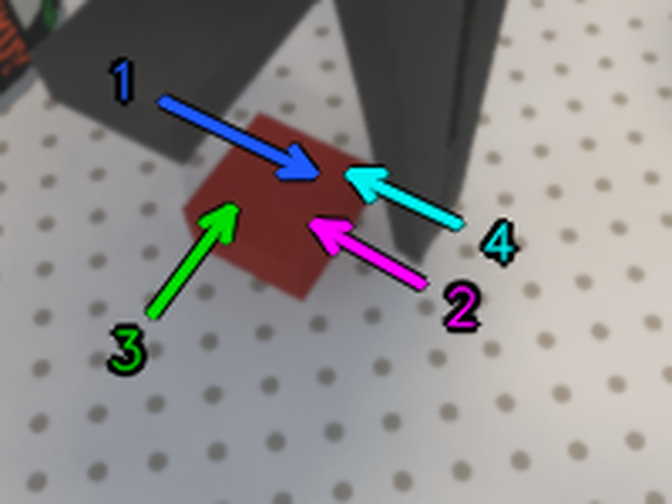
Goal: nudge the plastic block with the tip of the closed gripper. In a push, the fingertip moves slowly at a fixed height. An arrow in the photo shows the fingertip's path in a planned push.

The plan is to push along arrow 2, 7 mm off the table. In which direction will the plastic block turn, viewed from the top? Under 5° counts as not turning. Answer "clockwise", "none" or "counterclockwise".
none
